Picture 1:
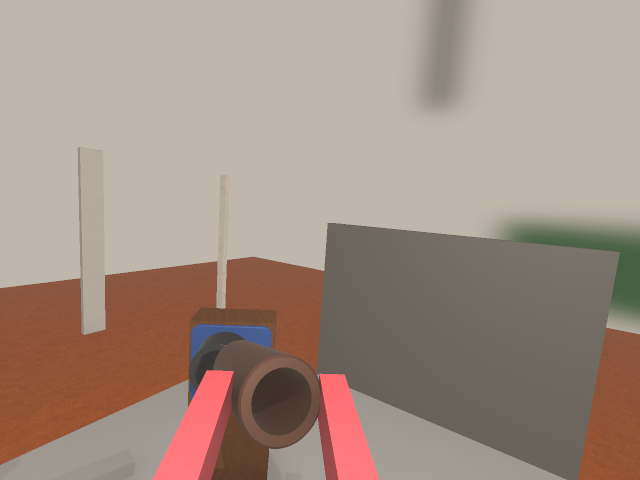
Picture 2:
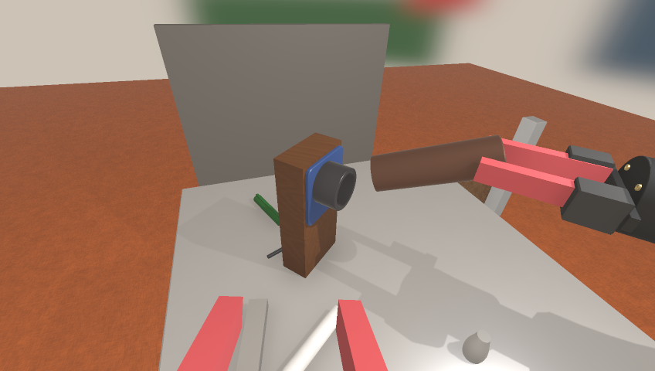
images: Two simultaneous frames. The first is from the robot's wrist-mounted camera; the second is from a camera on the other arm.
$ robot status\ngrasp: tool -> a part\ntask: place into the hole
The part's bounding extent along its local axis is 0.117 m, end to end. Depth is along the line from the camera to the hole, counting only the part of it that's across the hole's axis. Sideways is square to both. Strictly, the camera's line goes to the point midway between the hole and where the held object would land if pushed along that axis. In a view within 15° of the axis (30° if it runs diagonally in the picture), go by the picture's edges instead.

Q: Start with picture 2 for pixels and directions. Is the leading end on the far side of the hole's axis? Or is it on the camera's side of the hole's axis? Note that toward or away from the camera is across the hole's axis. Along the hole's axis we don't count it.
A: far side
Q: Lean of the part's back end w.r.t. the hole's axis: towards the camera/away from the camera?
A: away
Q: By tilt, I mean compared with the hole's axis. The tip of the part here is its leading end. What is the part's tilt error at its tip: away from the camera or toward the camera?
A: The tip is off by 1.7° toward the camera.
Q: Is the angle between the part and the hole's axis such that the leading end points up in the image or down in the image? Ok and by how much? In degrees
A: 26.2° down
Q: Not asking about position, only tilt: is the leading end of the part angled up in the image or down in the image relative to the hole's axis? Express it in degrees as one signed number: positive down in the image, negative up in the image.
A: 26.2
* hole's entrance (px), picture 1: [218, 372]
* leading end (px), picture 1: [239, 365]
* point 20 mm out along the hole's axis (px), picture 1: [213, 385]
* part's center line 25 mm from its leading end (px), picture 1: [245, 370]
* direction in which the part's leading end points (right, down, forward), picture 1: [-0.38, 0.21, 0.90]
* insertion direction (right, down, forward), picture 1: [-0.09, -0.13, 0.99]
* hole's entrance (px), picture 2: [346, 189]
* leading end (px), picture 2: [375, 173]
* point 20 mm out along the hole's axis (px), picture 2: [362, 196]
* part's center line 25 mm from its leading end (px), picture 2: [398, 170]
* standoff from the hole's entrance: 23 mm
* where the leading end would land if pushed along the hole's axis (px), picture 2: [355, 167]
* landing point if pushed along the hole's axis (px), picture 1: [243, 352]
